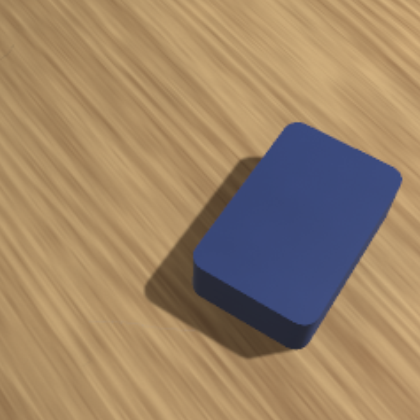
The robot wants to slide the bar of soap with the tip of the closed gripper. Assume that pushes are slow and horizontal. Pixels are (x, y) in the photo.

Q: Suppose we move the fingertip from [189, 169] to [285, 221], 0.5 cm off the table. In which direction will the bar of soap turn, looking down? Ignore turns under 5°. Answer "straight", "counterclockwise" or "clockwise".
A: clockwise
